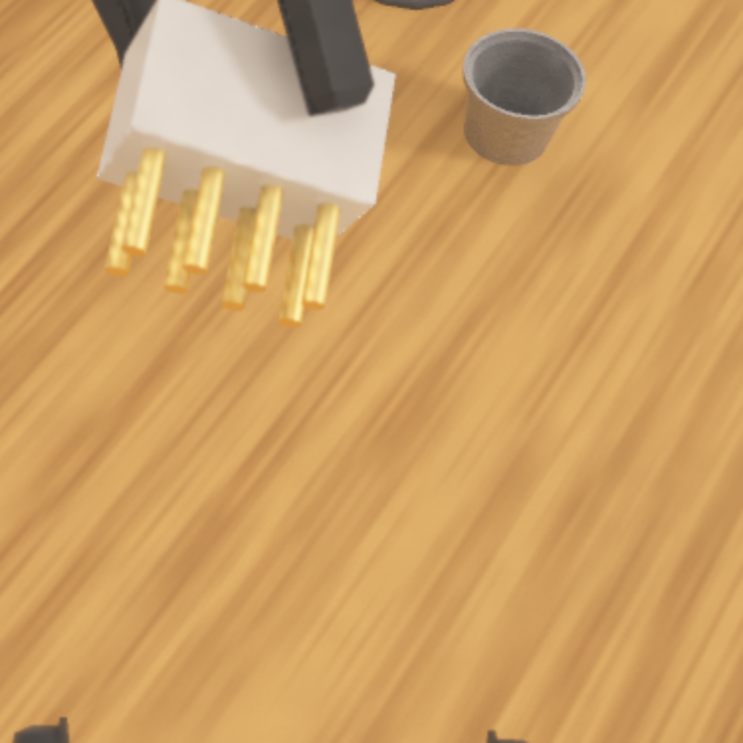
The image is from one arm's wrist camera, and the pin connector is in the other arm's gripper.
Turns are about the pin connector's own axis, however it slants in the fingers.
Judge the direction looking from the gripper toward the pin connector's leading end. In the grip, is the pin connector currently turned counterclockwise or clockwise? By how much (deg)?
Clockwise, 27 deg
